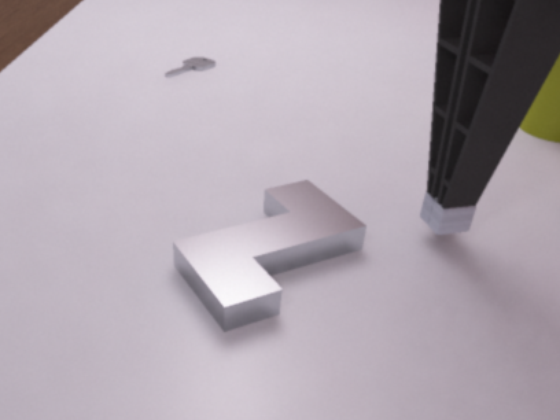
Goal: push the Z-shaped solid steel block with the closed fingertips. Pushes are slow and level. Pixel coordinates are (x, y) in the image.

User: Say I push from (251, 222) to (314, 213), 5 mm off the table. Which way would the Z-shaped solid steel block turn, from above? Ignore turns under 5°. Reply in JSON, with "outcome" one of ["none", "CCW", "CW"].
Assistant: {"outcome": "CW"}

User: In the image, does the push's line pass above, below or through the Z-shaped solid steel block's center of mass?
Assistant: Above it

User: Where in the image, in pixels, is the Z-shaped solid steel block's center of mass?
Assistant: (271, 245)
